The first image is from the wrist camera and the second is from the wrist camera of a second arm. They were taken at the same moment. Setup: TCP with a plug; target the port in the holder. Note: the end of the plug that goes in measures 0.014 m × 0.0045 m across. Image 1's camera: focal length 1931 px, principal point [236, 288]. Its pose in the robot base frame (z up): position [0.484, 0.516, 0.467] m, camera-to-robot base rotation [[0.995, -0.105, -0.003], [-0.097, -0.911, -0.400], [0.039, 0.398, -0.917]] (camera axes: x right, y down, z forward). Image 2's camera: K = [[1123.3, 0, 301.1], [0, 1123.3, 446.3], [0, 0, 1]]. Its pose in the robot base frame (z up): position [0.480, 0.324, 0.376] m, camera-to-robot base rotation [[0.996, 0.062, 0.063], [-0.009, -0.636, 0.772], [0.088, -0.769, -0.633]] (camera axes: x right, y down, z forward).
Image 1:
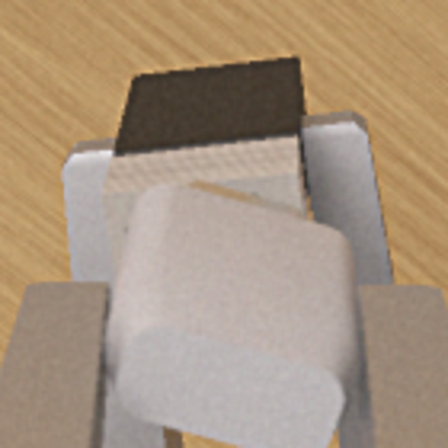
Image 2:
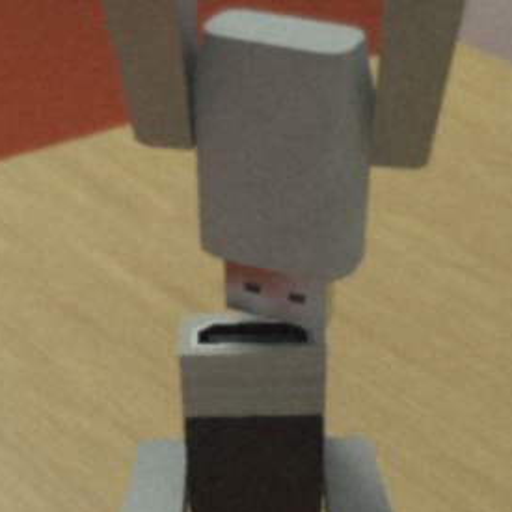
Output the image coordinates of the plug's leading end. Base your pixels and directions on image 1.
[241, 213]
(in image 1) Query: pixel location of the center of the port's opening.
[205, 228]
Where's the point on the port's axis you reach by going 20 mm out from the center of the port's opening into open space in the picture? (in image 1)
[194, 317]
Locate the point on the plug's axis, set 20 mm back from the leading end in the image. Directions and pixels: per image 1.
[235, 302]
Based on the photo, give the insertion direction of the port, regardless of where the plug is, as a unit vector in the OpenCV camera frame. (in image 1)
[0.04, -0.41, 0.91]
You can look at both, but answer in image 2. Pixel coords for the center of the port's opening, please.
[252, 333]
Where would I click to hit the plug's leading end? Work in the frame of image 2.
[281, 312]
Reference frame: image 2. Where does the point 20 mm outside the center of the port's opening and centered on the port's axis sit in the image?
[249, 193]
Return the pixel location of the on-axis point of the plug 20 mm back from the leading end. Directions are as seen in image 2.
[282, 171]
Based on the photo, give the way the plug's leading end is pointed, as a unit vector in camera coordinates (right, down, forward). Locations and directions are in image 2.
[-0.02, 0.76, 0.65]
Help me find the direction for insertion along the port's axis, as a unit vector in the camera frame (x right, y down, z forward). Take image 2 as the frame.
[-0.01, 0.77, 0.64]
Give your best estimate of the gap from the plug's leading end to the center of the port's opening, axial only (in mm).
1.9
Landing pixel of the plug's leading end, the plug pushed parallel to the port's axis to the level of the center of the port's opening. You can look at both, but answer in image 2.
[281, 324]
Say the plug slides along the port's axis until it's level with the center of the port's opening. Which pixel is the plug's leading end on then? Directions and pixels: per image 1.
[242, 206]
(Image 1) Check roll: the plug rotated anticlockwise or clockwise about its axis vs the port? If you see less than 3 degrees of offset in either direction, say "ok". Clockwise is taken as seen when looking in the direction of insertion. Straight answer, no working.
clockwise
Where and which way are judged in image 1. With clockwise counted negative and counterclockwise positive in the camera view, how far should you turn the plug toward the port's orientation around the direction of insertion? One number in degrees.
+24°
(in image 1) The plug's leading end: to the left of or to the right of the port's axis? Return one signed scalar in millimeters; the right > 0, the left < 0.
3.2
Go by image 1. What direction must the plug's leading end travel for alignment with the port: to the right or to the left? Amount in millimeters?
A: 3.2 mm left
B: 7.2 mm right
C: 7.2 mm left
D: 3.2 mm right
A
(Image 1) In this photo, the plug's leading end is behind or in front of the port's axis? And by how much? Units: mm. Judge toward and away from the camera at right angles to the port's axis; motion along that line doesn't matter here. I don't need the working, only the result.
2.7 mm in front
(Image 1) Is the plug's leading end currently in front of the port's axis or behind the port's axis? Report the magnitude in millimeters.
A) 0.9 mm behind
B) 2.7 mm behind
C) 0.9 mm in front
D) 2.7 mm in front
D
